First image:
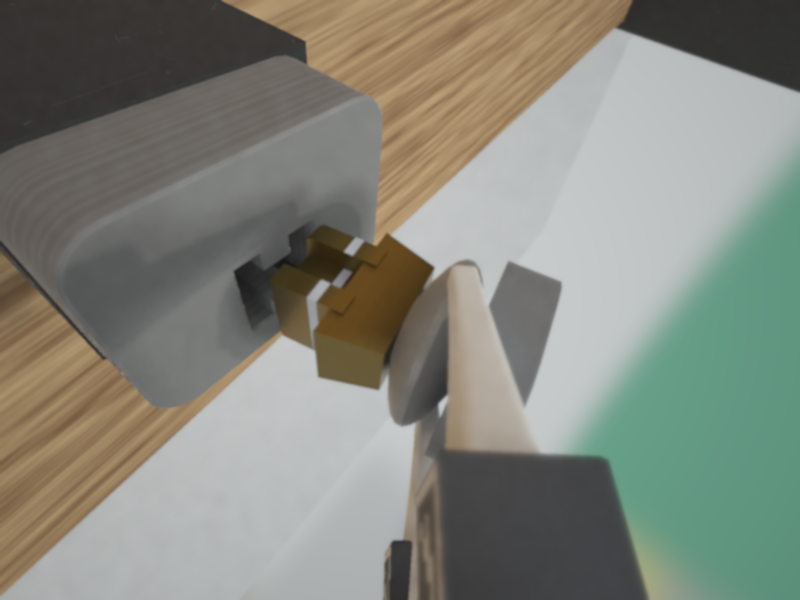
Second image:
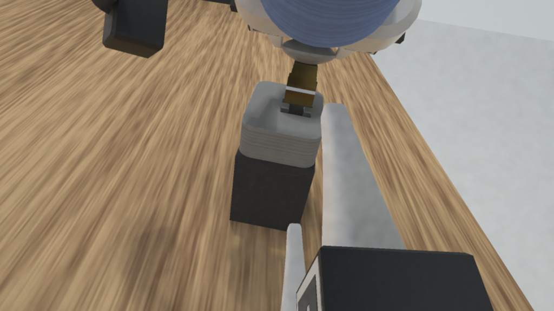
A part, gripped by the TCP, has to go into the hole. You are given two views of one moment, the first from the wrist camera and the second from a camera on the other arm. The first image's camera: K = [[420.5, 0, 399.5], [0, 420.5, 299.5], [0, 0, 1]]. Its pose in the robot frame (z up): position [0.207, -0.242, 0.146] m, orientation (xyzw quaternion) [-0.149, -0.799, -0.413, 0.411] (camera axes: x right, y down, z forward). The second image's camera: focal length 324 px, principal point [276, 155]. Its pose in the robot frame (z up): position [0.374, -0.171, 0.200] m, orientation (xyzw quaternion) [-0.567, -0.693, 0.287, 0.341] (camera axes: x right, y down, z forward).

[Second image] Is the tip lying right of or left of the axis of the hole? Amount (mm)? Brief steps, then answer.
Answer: Tip at [298, 101], hole at [296, 107]
Gap along the axis ≈ 3.3 mm
Pushed straight in, it lands at [297, 105]
Its miss has a component of 0.1 px right
Scale that way ≈ 1.41 px/mm
Offset = 0.1 / 1.41 = 0.1 mm
Answer: 0.1 mm right

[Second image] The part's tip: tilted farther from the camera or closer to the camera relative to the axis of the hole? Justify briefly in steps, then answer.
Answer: Tip at [298, 101]
30 mm back along its center line: [306, 58]
If it were straight, that would be at [306, 61]
The difference has a component of 3.7 px farther from the camera
At about 0.54 px/mm, that's 3.7 / 0.54 = 6.9 mm
Its tail end leans asin(6.9 / 30) = 13° that way, so its tip points closer to the camera
Answer: closer

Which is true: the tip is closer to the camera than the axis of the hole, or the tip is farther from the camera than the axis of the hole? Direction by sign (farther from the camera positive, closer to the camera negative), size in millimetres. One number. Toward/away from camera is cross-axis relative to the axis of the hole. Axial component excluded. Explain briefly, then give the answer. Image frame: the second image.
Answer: The second image: tip at [298, 101], hole at [296, 107]
The first image: tip at [299, 279], hole at [281, 277]
Let g be the gap along the axis, d the offset away from the second image's camera, and s the offset to the right in the second image
s ≈ 0.0 mm
In the second image it looks 4.0 mm out along the axis: 0.88 g + 0.47 d = 4.0
In the first image it looks -2.1 mm across the axis (down is positive): -0.88 d + 0.47 s = -2.1
Solving: g = 3.3 mm, d = 2.4 mm
Answer: +2.4
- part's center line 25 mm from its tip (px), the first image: [396, 322]
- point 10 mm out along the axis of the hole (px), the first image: [312, 300]
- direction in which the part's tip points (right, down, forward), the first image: [-0.90, -0.39, 0.19]
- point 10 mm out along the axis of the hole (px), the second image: [299, 94]
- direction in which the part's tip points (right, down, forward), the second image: [-0.17, 0.90, 0.40]
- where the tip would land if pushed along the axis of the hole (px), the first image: [289, 272]

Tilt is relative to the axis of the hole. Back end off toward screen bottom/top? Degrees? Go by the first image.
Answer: Toward screen top, 12°

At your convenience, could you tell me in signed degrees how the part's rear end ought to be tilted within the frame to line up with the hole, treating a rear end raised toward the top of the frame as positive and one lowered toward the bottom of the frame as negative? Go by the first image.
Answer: -12°
